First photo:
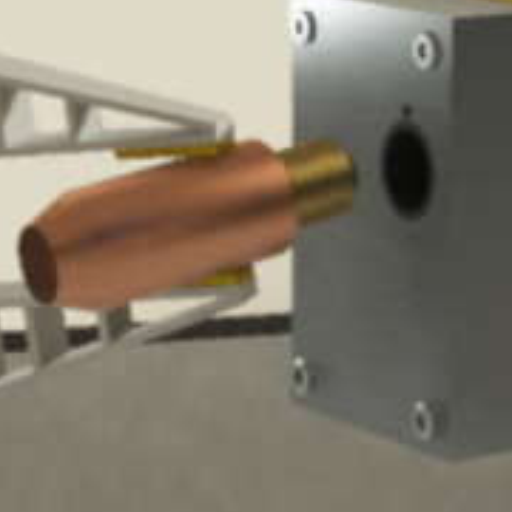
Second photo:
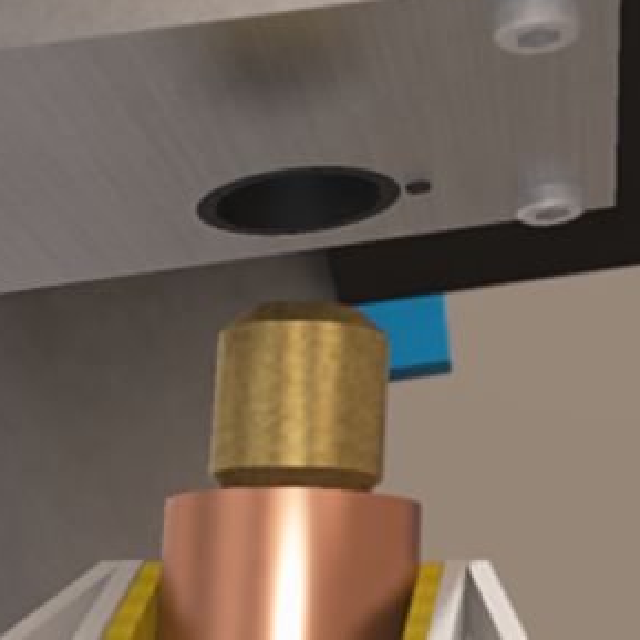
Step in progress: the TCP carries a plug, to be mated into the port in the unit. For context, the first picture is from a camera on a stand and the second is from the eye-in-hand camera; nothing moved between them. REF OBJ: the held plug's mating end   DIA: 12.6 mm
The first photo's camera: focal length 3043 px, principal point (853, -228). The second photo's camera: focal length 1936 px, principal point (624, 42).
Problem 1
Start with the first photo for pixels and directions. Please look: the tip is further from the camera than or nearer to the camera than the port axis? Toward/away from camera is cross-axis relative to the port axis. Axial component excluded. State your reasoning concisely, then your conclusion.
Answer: The first photo: tip at (342, 173), port at (407, 170)
The second photo: tip at (306, 313), port at (299, 201)
Let g be the gap along the axis, d the offset away from the first photo's camera, and s the offset downward in the first photo
s ≈ -0.7 mm
In the first photo it looks 10.0 mm out along the axis: 0.85 g + 0.52 d = 10.0
In the second photo it looks 8.4 mm out along the axis: 0.95 g - 0.31 d + 0.1 s = 8.4
Solving: g = 9.9 mm, d = 3.0 mm
So: Further
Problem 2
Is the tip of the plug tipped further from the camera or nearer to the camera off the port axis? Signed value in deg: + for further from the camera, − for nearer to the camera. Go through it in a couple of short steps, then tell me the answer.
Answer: If it were straight, the plug would be seen about 60° from end-on
It's seen about 60° from end-on
Its back end leans 60 - 60 = 0°
So: 0
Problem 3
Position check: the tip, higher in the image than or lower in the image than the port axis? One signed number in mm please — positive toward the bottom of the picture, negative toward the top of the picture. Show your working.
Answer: Tip at (342, 173), port at (407, 170)
Gap along the axis ≈ 9.9 mm
Pushed straight in, it lands at (397, 167)
Its miss has a component of 4.4 px toward the top of the picture
Scale that way ≈ 6.44 px/mm
Offset = 4.4 / 6.44 = 0.7 mm
So: -0.7
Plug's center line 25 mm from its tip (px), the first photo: (200, 216)
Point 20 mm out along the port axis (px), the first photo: (294, 183)
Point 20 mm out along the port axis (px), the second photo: (322, 455)
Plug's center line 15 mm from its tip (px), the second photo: (294, 518)
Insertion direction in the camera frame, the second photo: [-0.15, -0.91, 0.38]
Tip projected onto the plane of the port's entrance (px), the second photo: (295, 189)
